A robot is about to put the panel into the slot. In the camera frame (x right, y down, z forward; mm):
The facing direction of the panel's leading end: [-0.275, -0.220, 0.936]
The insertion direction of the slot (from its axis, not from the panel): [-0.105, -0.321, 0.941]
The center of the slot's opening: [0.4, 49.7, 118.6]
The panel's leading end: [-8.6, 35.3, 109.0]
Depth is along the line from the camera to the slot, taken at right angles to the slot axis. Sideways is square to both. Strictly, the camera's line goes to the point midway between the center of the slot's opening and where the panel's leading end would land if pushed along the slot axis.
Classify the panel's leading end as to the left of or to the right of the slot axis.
left
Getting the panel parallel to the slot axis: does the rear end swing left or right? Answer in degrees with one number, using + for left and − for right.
10
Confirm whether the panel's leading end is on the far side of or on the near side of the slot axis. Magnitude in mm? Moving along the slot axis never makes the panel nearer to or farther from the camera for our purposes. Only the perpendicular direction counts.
17.4 mm to the near side
